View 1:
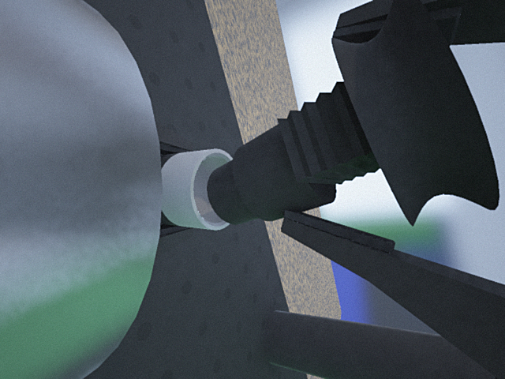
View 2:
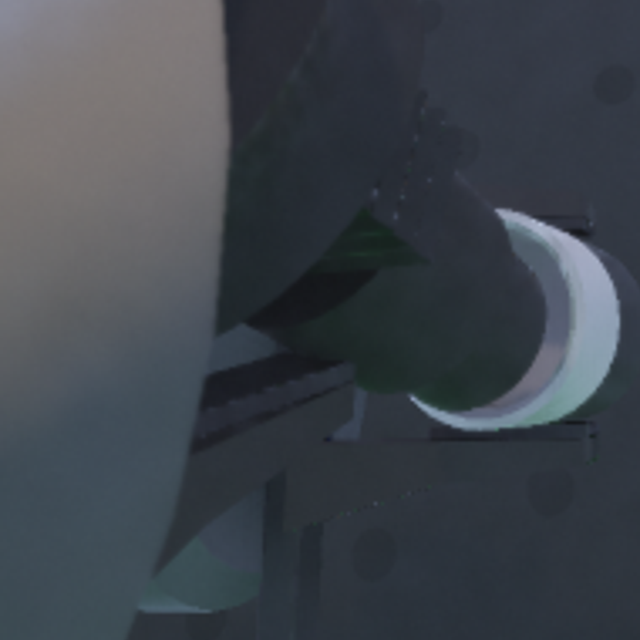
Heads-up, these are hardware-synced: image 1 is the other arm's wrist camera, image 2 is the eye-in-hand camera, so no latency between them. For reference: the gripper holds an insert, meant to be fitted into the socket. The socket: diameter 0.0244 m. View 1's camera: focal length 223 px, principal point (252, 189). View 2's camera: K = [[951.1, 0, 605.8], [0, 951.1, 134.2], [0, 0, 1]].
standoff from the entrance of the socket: 3.7 mm
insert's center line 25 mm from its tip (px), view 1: (289, 169)
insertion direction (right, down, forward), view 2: [0.29, 0.24, 0.93]
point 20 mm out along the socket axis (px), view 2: (409, 304)
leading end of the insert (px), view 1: (229, 196)
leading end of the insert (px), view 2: (475, 332)
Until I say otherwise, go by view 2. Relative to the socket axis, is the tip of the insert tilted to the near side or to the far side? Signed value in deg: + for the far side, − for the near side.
-10
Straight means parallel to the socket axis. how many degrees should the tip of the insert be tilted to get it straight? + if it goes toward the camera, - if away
-10°
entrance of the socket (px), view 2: (482, 316)
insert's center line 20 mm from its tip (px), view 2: (387, 265)
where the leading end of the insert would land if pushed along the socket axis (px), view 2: (487, 334)
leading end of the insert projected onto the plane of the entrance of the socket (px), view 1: (221, 195)
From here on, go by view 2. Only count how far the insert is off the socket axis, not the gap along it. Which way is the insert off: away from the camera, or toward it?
toward
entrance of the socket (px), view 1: (220, 189)
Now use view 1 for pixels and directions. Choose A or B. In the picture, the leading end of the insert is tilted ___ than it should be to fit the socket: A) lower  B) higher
A
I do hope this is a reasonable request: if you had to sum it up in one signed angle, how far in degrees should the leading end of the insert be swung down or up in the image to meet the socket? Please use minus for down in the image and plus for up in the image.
+19°
